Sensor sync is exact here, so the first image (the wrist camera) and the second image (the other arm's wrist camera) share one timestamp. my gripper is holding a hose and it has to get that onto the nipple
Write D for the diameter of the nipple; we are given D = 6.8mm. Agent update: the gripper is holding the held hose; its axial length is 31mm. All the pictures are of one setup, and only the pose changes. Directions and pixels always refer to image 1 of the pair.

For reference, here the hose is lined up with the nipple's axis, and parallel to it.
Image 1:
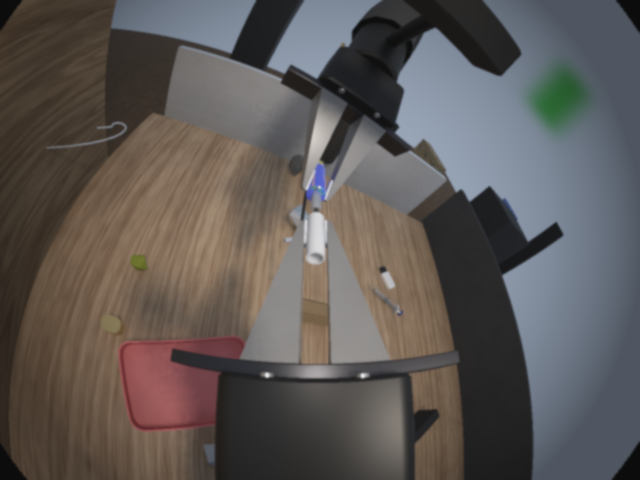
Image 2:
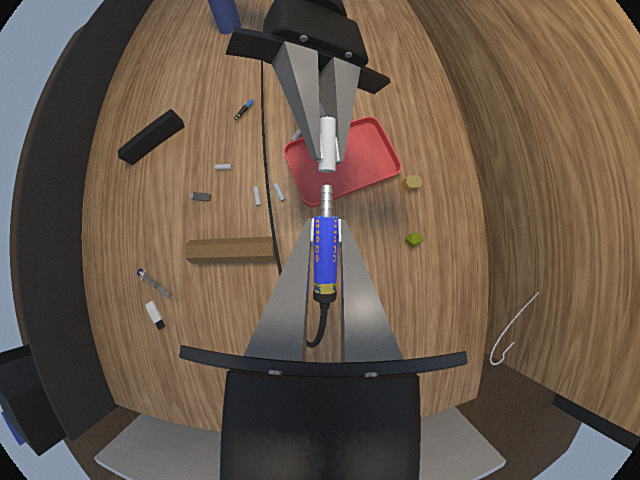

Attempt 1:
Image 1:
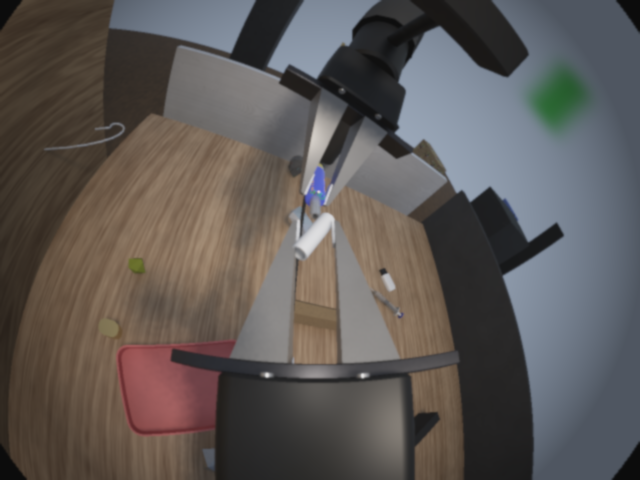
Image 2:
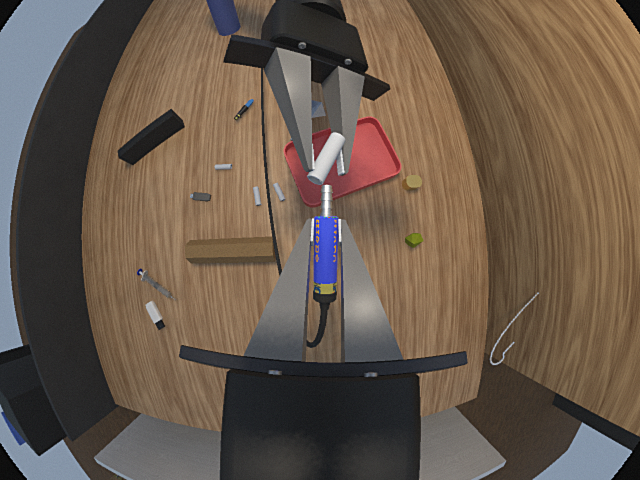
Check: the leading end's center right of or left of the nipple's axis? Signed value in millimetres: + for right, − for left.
+7.3
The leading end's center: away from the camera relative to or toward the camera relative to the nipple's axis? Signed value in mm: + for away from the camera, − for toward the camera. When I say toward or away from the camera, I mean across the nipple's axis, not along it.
+0.7
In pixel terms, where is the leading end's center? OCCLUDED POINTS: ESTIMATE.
(327, 219)

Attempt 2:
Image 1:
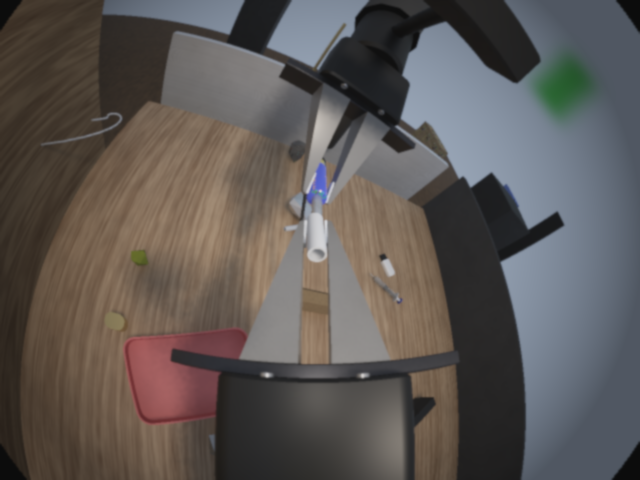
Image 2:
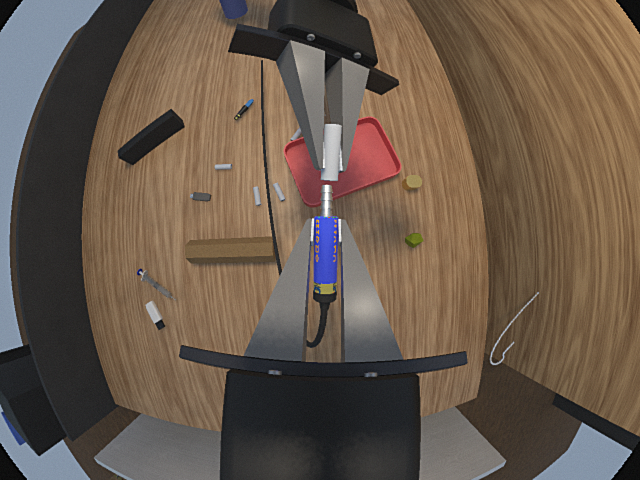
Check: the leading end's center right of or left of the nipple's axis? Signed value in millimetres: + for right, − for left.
-1.1
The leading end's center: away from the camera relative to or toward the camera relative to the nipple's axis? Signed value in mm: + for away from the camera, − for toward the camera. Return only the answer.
-0.6
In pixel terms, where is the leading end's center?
(314, 219)
